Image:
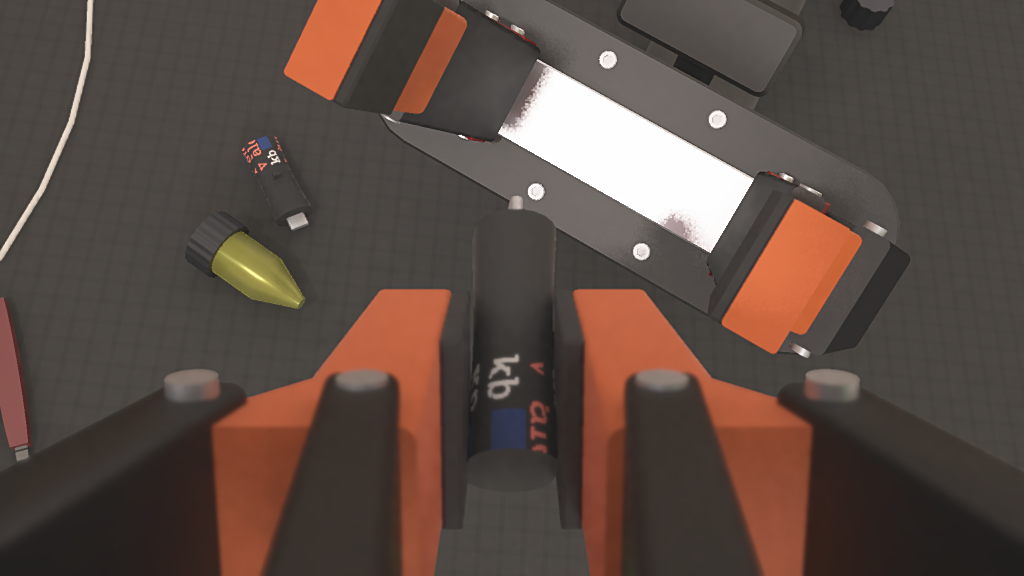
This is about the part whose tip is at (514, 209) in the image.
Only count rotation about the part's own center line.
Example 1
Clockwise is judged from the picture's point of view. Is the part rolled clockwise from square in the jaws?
yes
